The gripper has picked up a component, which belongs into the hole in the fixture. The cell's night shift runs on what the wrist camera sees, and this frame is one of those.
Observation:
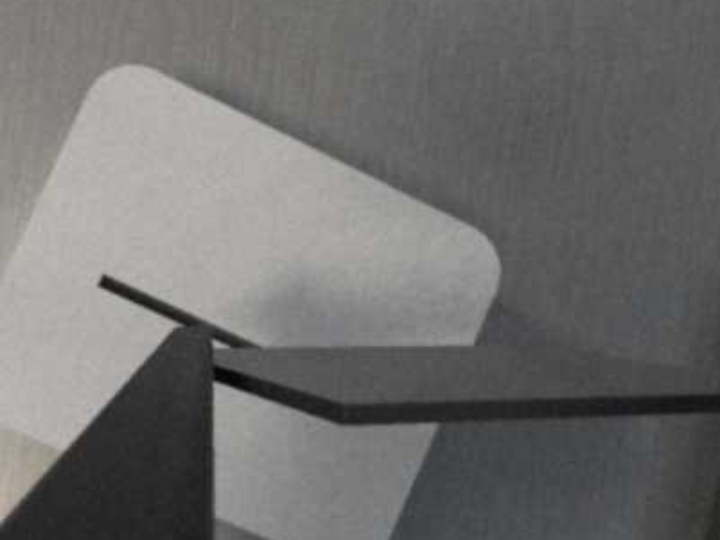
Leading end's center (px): [355, 353]
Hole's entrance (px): [256, 351]
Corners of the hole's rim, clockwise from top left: [103, 273], [407, 413], [402, 426], [97, 286]
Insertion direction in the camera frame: [-0.17, -0.02, 0.99]
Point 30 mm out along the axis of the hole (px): [294, 352]
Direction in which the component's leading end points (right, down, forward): [-0.34, -0.10, 0.94]

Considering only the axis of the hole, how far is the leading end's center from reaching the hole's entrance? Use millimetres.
Can't tell exactly from nearly end-on: roughly 23 to 45 mm. A look from the side would help.
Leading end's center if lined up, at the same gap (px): [302, 352]
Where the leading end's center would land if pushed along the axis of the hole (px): [300, 352]

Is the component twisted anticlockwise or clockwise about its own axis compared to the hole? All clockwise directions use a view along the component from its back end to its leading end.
Anticlockwise

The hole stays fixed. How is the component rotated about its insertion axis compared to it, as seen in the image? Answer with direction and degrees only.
counterclockwise 24 degrees

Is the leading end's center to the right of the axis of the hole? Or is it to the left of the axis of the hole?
Right

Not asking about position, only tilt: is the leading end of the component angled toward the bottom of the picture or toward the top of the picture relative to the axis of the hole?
Up

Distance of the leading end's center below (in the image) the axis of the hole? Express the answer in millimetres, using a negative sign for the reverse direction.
0.2

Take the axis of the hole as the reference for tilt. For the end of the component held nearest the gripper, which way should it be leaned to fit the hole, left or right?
left

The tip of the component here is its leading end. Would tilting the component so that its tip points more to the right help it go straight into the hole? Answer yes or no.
yes
